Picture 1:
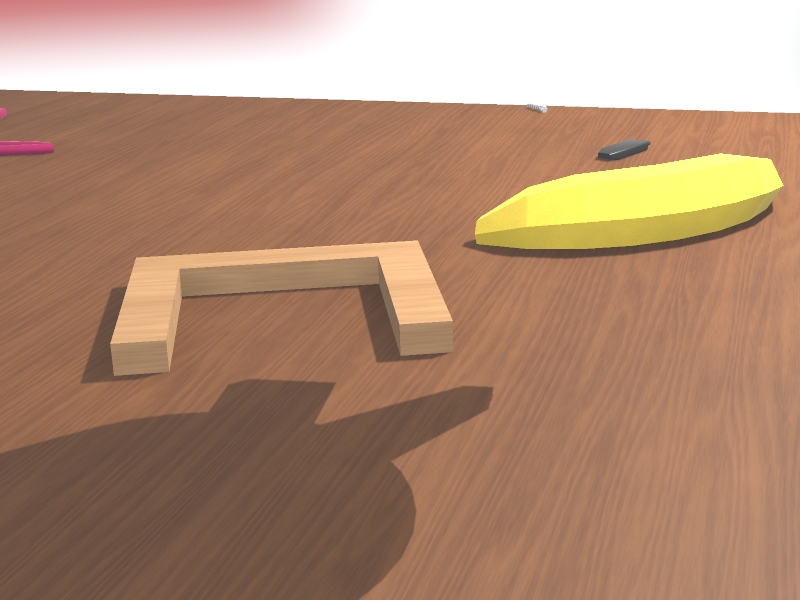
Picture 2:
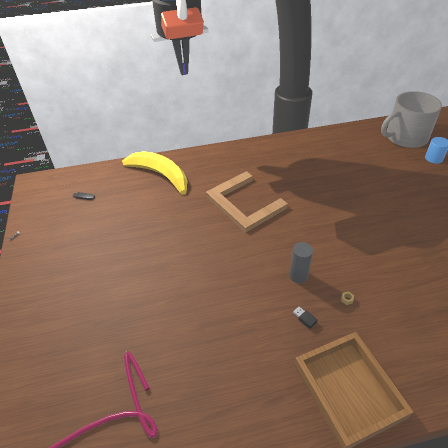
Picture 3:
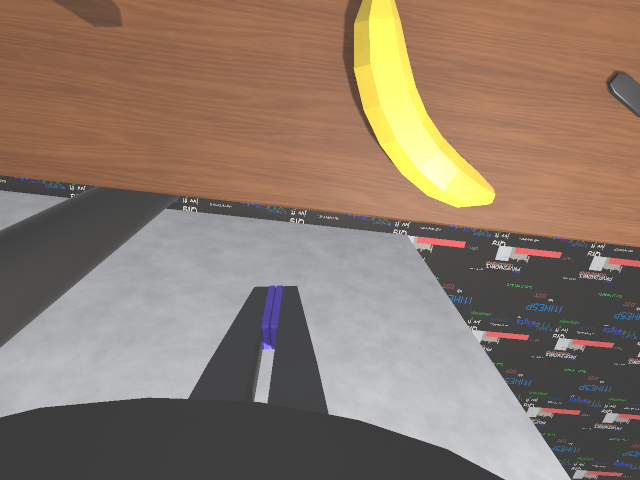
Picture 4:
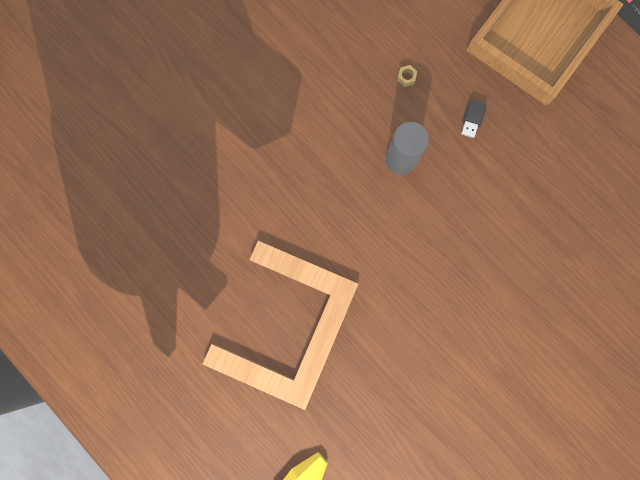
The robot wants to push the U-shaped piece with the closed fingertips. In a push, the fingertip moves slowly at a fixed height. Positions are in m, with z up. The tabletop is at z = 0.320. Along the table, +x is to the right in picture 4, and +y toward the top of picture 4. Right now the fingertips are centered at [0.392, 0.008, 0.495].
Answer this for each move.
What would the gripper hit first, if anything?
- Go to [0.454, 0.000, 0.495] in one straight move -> Nothing
